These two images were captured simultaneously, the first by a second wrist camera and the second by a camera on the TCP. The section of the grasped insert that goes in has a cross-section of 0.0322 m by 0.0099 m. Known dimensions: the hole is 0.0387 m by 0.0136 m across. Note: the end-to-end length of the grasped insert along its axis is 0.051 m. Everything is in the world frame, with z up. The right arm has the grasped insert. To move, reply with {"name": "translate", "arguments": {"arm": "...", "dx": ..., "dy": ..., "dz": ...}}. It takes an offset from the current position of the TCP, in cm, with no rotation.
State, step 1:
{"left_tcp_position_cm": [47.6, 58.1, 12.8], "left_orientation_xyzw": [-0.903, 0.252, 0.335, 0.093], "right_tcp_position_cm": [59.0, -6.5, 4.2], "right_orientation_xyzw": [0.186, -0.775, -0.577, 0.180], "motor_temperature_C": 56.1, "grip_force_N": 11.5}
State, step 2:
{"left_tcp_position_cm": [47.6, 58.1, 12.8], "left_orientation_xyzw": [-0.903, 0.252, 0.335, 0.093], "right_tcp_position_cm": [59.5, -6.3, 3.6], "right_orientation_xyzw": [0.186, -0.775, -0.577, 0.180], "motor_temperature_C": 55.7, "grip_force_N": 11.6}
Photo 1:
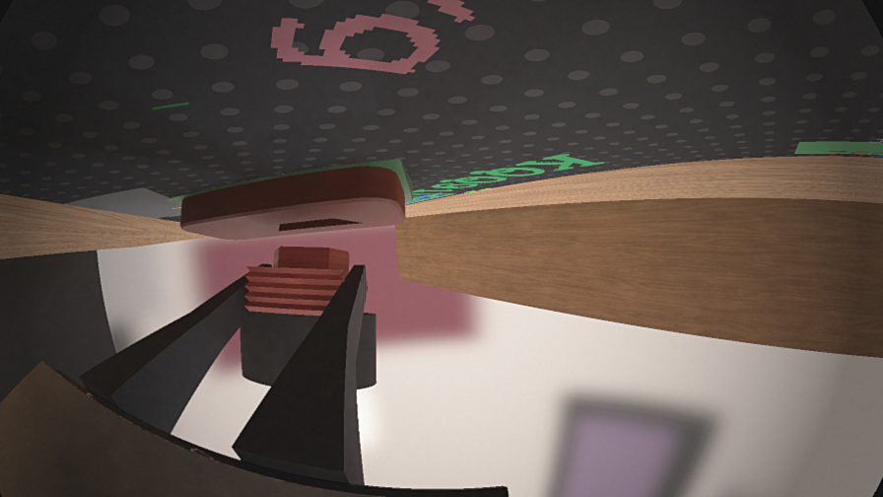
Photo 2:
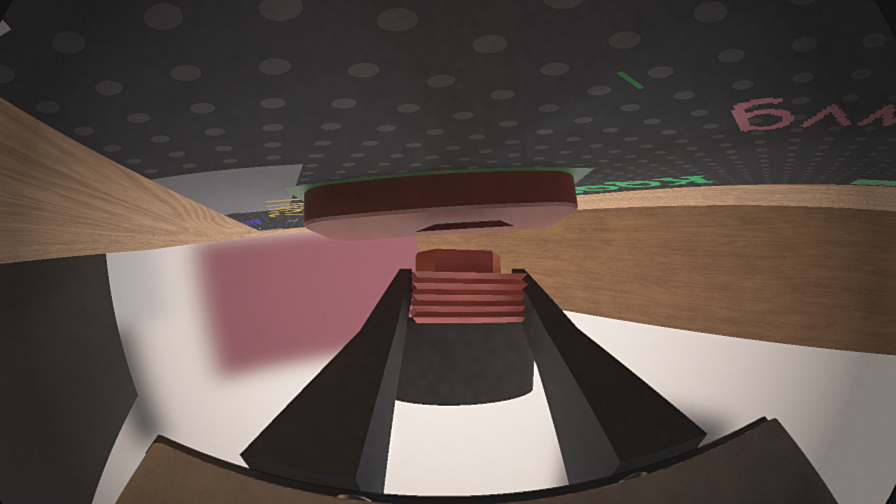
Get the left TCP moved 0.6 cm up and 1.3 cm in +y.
{"name": "translate", "arguments": {"arm": "left", "dx": 0.0, "dy": 1.3, "dz": 0.6}}
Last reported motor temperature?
55.7 C
